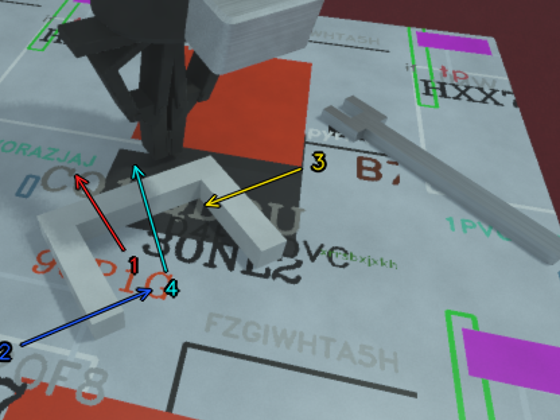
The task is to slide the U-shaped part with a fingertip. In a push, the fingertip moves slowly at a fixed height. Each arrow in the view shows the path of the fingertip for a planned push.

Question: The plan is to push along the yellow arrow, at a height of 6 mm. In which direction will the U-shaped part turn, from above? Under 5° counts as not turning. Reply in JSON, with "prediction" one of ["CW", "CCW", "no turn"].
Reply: {"prediction": "no turn"}

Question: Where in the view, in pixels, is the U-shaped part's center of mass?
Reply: (151, 224)

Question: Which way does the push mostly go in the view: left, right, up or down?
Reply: left

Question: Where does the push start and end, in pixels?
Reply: From (300, 168) to (206, 204)
